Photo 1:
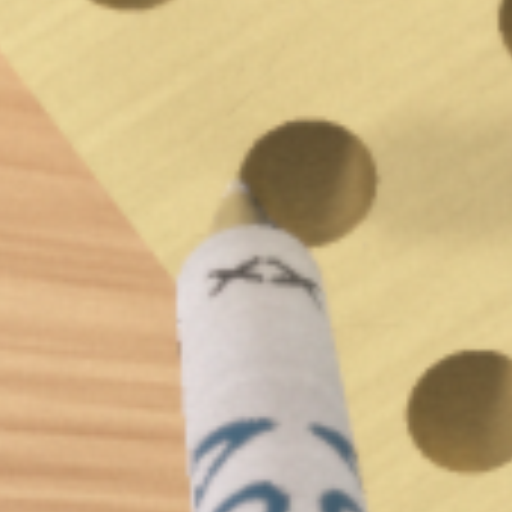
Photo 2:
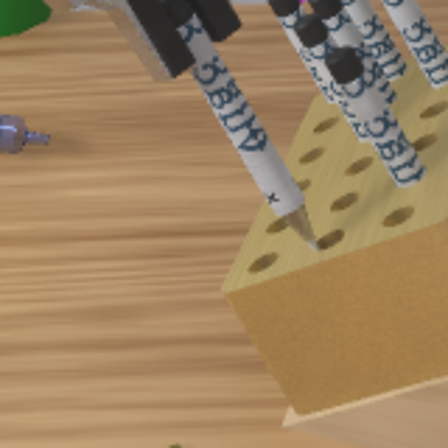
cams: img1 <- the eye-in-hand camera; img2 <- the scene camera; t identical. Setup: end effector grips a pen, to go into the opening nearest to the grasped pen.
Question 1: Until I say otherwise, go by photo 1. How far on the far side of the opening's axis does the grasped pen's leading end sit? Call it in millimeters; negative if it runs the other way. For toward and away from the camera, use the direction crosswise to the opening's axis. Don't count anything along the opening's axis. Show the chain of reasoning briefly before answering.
Photo 1: leading end at (235, 184), opening at (307, 183)
Photo 2: leading end at (316, 250), opening at (329, 240)
Let g be the gap along the axis, d the offset away from photo 1's camera, and s the offset to the right in photo 1
s ≈ -5.5 mm
In photo 1 it looks -1.0 mm out along the axis: 0.46 g + 0.89 d + 0.03 s = -1.0
In photo 2 it looks -0.8 mm out along the axis: 0.93 g - 0.29 d + 0.23 s = -0.8
Solving: g = 0.2 mm, d = -1.0 mm
Answer: -1.0
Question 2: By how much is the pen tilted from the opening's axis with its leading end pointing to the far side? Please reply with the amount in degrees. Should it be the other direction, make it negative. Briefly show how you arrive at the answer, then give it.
If it were straight, the pen would be seen about 27° from end-on
It's seen about 27° from end-on
Its rear end leans 27 - 27 = 0°
Answer: 0
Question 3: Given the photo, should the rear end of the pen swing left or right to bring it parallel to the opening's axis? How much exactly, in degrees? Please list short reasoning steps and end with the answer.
Leading end at (235, 184)
30 mm back along its center line: (264, 402)
If it were straight, that would be at (264, 402)
The difference has a component of 0.0 px right
At about 15.63 px/mm, that's 0.0 / 15.63 = 0.0 mm
Its rear end leans asin(0.0 / 30) = 0° that way
Answer: 0°
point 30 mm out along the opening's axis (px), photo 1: (350, 400)
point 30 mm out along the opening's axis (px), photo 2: (280, 158)
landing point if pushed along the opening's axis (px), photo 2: (317, 251)
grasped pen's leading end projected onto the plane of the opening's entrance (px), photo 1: (234, 184)
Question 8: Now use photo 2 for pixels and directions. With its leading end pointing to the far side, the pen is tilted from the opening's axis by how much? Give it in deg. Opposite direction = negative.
0
